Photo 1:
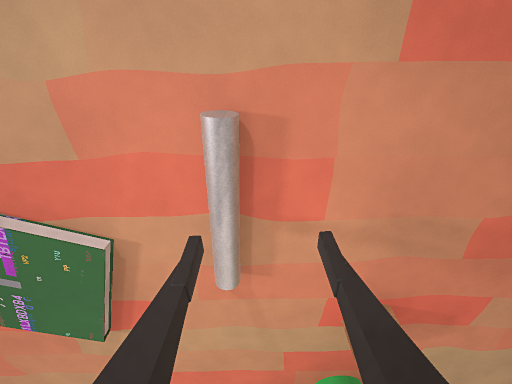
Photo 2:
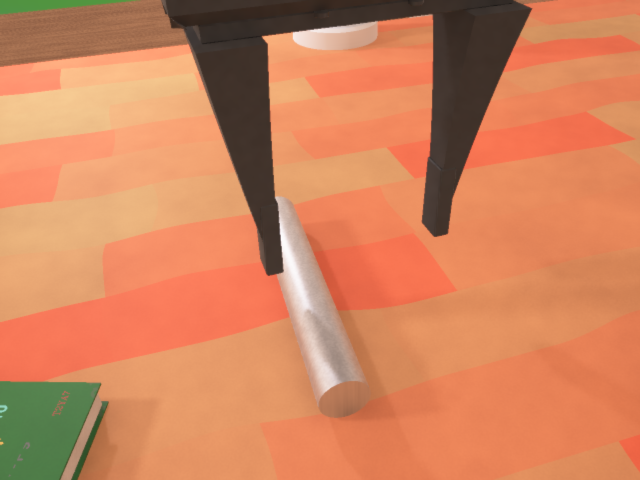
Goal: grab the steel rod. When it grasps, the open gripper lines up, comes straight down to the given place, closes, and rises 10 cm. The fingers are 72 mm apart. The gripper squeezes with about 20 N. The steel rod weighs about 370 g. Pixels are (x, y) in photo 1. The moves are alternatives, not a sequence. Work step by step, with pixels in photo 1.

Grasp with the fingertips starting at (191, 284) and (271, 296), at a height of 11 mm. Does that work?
Way in: clear.
Between the pads: nothing. They close 5 mm to the side of it.
Answer: No.

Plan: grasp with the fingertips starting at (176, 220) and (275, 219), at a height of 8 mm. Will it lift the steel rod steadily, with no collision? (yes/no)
Way in: clear.
The fingers overlap it by 13 mm from their tips.
Width at the pads: 20 mm
Once gripped, the pads press on it head-on.
Weight: about 370 g
Center of mass: (224, 214), 7 mm horizontally from the middle of where it's gripped
The pads can hold that.
Answer: yes
